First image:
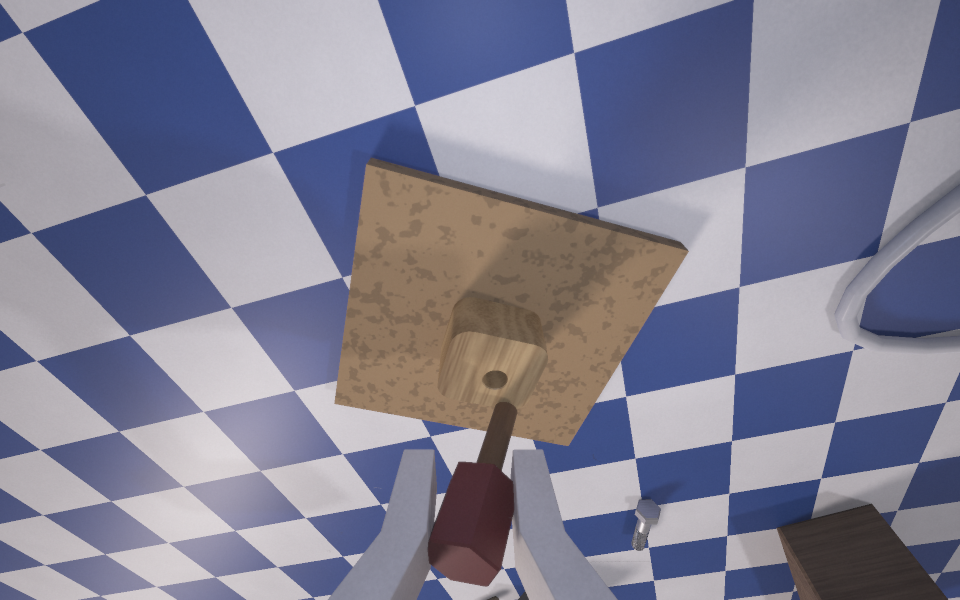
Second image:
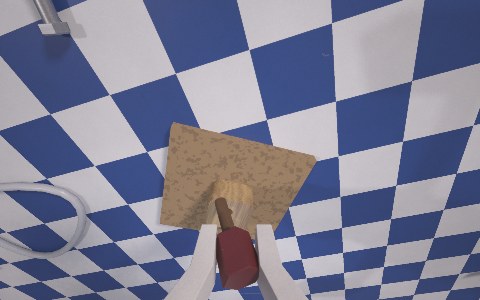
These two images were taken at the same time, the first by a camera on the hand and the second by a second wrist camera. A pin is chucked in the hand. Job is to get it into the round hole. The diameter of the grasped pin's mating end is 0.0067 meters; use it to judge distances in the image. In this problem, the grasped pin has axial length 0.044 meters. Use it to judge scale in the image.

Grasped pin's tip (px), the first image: (506, 409)
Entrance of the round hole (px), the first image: (495, 380)
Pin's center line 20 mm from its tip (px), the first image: (488, 467)
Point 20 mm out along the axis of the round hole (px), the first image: (498, 439)
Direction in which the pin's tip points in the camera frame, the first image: [0.27, -0.54, 0.80]
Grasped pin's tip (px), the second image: (220, 201)
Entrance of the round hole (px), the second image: (226, 212)
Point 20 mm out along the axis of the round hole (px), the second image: (225, 243)
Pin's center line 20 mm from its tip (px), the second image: (229, 230)
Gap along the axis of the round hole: 1.0 mm
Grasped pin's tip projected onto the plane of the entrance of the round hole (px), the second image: (220, 200)
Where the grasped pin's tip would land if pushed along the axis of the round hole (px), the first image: (506, 406)

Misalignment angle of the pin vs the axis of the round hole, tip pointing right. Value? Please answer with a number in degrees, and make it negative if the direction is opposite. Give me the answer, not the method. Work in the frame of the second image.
-16

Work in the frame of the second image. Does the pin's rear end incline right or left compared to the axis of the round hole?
Right

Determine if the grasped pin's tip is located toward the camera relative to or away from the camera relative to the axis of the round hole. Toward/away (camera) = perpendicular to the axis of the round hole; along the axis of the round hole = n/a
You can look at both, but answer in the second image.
Toward

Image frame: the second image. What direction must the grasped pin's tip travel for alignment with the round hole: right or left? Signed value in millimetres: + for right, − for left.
4.2

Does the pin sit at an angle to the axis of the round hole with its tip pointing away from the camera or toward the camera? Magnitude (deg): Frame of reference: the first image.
2 deg away

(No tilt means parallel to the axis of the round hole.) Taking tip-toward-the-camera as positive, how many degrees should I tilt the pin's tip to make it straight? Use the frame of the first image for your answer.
2 degrees
